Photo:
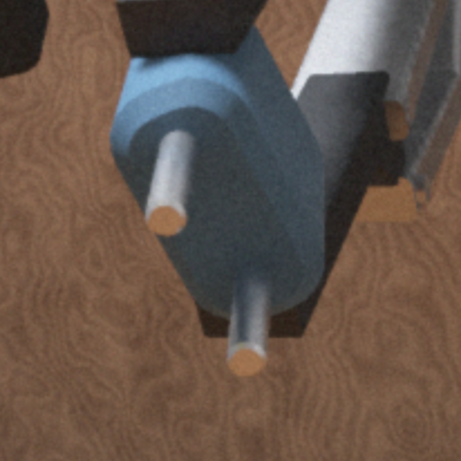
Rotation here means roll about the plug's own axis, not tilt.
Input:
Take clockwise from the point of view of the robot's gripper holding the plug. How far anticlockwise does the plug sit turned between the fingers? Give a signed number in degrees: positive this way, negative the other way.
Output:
-15

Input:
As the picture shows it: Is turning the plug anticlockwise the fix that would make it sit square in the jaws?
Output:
No

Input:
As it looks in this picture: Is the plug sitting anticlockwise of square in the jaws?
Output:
Yes

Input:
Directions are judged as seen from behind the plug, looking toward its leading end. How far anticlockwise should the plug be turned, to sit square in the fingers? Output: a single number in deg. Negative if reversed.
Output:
15
